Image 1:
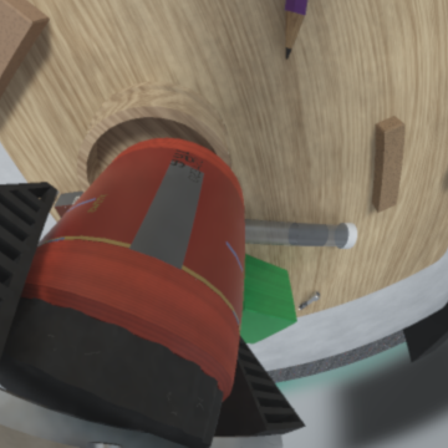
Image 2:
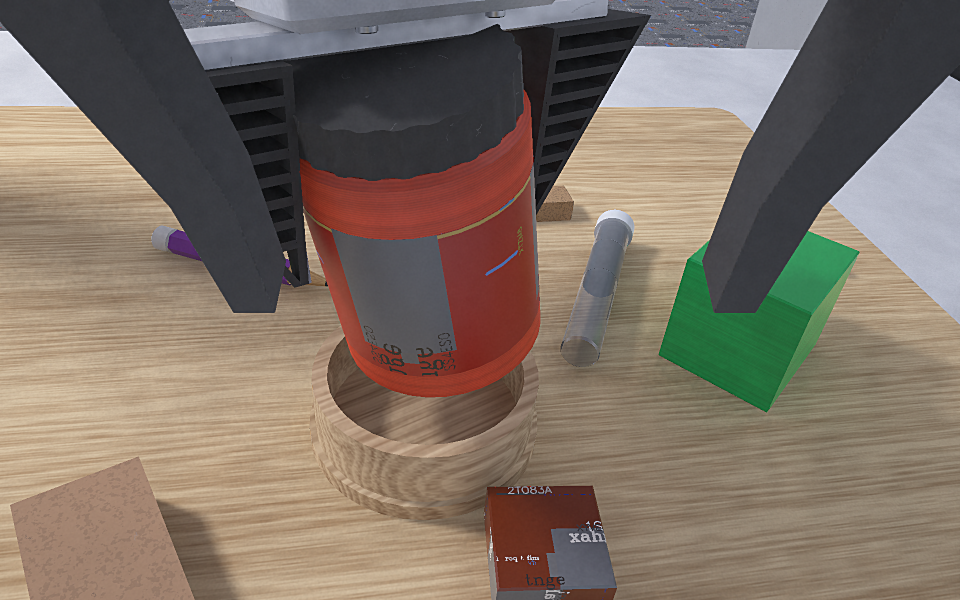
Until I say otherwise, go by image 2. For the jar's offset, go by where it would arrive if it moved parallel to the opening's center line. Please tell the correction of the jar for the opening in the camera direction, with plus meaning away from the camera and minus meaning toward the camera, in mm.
-8.2 mm
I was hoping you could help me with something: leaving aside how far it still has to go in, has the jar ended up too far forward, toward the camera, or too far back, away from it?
back
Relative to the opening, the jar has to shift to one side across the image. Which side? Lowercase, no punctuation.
left
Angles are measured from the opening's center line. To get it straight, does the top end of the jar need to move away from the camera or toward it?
Away
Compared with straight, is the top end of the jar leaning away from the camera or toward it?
Toward
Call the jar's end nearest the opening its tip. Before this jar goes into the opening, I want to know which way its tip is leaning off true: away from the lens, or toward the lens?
Away from the lens
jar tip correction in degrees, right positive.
-10
